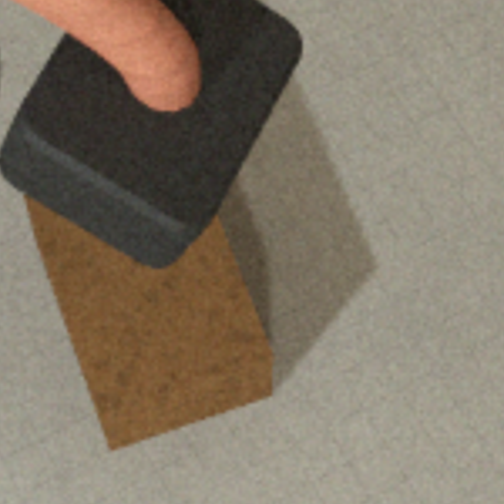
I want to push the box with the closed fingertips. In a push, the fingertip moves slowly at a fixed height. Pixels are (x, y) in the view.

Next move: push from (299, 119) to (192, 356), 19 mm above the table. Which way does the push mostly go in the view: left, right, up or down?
down

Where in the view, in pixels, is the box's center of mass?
(149, 297)

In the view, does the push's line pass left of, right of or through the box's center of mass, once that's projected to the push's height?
Right of it

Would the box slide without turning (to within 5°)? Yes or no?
No
